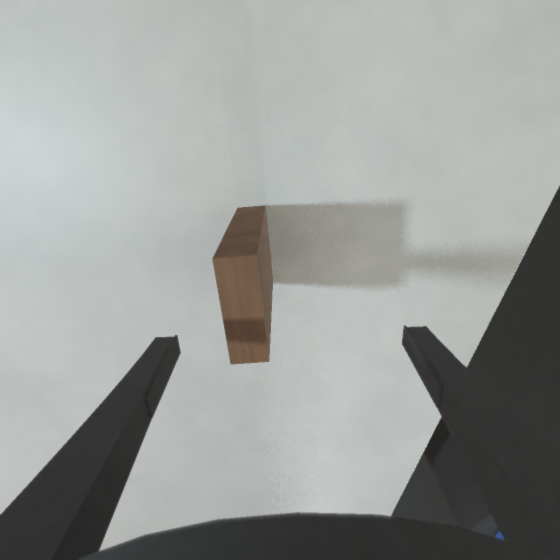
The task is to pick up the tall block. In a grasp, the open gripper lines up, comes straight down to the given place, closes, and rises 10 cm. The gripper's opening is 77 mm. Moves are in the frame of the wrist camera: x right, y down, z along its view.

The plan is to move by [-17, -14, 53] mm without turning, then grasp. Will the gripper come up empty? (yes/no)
no

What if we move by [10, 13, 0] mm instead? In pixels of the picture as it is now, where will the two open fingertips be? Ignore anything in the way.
[208, 382] and [432, 373]

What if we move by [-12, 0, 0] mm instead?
[146, 343] and [368, 334]

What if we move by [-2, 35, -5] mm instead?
[169, 452] and [401, 444]
